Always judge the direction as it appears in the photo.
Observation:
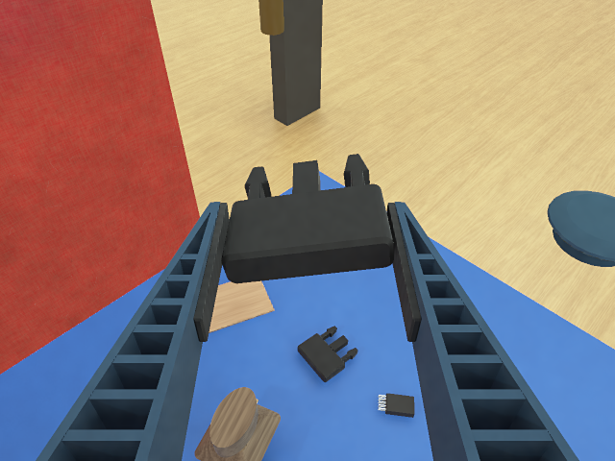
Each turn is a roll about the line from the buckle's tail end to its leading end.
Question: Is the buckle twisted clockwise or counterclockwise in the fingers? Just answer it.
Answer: Counterclockwise
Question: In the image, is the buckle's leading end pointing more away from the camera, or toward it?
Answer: Away
